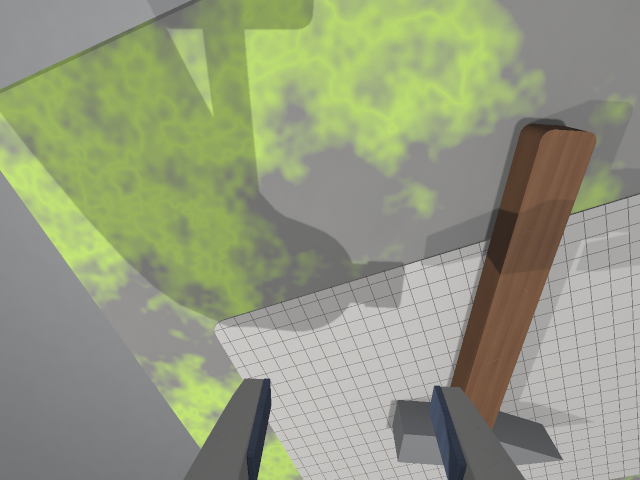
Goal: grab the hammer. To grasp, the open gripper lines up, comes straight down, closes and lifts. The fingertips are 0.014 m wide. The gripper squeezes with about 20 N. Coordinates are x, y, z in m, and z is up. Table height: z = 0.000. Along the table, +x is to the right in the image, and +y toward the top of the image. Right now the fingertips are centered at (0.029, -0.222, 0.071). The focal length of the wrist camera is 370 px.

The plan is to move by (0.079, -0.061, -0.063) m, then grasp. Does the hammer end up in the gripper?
Yes.

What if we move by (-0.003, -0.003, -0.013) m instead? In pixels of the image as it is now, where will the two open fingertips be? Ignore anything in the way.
(268, 371) and (414, 377)

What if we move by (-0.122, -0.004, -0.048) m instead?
(50, 317) and (166, 321)
